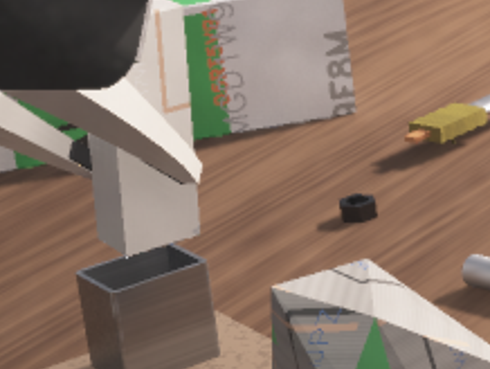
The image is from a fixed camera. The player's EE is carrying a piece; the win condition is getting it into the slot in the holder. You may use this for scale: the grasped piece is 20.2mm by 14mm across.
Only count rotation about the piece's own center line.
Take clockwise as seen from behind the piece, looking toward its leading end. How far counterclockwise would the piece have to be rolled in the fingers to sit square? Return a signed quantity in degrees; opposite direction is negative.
28

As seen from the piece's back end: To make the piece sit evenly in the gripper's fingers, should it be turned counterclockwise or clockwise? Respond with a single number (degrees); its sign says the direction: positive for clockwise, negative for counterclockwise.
-28
